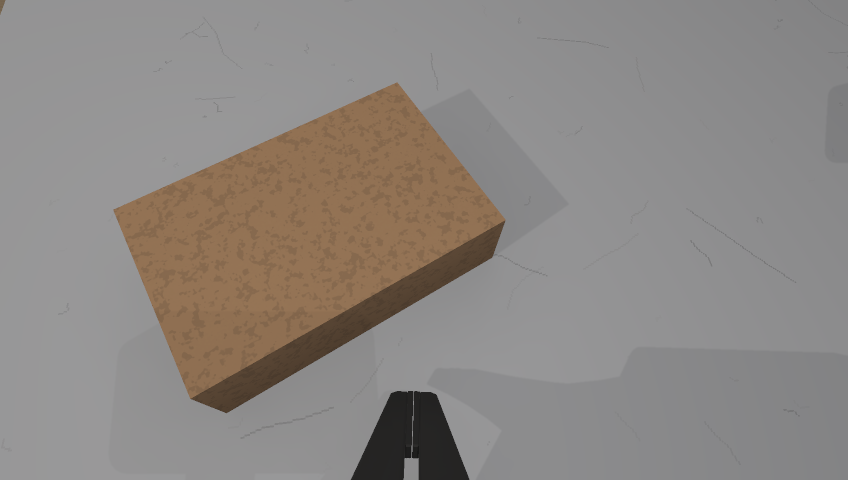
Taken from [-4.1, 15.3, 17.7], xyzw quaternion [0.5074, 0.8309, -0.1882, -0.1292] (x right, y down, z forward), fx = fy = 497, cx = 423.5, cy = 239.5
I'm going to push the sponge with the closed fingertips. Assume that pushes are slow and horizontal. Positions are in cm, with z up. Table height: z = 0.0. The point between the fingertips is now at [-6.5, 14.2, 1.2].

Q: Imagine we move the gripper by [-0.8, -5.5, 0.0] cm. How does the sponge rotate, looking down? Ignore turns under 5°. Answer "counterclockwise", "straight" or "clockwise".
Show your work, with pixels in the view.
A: The push goes from [413, 396] to [282, 301].
In the view, it goes mostly left.
The center of mass is at [318, 235]. Projected to the push's height, it's at [319, 239].
The push's line passes below the center of mass.
Pushing left, below the center of mass, turns it clockwise.
Answer: clockwise
